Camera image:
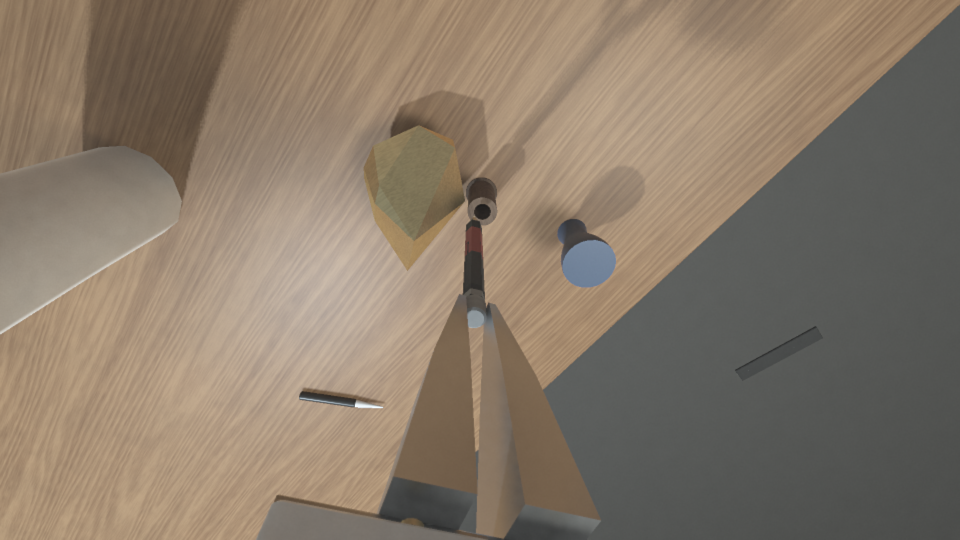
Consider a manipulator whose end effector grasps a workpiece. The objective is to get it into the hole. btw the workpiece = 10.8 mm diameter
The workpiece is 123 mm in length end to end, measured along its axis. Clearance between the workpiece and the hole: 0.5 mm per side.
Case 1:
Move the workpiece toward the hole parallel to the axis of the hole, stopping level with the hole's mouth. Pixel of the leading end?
[474, 214]
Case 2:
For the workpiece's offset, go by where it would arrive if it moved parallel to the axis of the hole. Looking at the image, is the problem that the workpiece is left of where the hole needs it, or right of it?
It's left of it.
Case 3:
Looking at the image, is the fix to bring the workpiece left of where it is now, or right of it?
The fix is to bring it right.
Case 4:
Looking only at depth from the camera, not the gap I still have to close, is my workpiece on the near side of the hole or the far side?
It's on the far side.
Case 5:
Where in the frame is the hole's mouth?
[482, 211]
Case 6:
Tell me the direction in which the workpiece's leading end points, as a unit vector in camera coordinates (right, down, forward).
[-0.01, -0.46, 0.89]
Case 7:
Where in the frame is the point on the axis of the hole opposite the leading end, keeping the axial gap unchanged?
[482, 214]
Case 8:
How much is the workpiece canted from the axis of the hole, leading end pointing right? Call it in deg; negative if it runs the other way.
0
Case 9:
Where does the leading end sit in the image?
[474, 217]
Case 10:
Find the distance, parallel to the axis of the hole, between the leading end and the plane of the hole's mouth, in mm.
6 mm
